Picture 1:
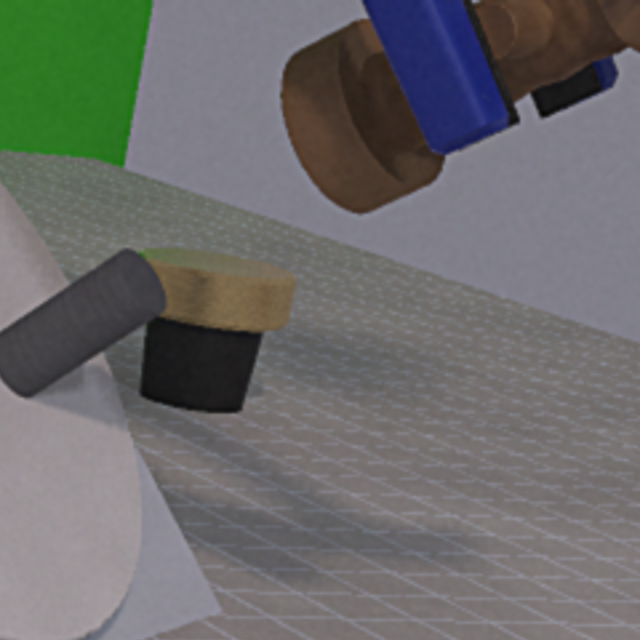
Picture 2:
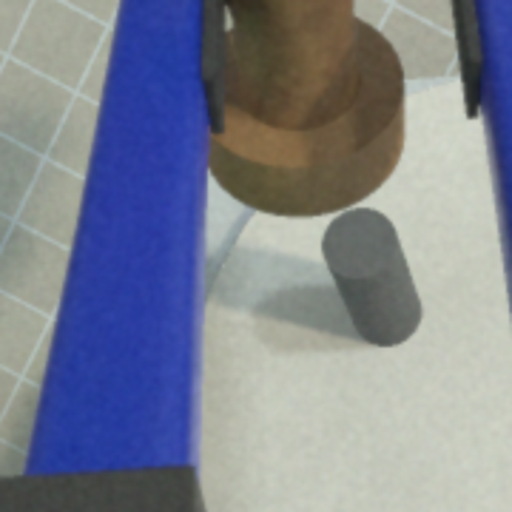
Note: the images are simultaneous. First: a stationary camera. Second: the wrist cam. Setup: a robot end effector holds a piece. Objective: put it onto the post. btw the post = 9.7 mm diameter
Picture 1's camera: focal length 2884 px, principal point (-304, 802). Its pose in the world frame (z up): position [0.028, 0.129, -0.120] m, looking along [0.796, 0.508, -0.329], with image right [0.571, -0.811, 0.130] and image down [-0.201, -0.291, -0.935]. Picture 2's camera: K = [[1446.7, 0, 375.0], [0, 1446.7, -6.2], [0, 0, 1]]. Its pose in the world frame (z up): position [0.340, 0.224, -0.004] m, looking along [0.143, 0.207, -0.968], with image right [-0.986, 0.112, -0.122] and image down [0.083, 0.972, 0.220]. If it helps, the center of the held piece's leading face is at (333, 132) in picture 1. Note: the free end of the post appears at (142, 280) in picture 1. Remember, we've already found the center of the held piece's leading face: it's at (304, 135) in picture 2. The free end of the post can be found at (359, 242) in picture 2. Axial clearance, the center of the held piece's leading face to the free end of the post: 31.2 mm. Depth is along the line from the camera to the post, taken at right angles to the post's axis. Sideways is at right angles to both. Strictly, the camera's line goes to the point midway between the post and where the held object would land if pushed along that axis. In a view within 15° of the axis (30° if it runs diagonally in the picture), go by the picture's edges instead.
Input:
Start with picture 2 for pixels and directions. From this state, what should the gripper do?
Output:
Tilt the piece's back end 11° left and 5° closer to the camera, pivoting on its leading end. Move the piece 1.3 mm right and 2.1 mm farther from the camera. Then push it straight on.
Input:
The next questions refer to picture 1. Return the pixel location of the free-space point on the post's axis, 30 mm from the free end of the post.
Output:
(334, 154)
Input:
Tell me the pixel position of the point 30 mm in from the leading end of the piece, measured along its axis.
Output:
(547, 26)
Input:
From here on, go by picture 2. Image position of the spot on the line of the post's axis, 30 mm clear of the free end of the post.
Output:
(311, 121)
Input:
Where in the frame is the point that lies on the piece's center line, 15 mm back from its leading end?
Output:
(295, 41)
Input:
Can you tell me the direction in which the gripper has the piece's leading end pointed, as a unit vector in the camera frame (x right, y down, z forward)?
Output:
[0.02, 0.70, 0.72]
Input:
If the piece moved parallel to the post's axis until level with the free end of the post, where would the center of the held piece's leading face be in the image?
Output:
(355, 260)
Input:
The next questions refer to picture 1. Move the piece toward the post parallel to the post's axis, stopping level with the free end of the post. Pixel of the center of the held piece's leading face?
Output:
(135, 264)
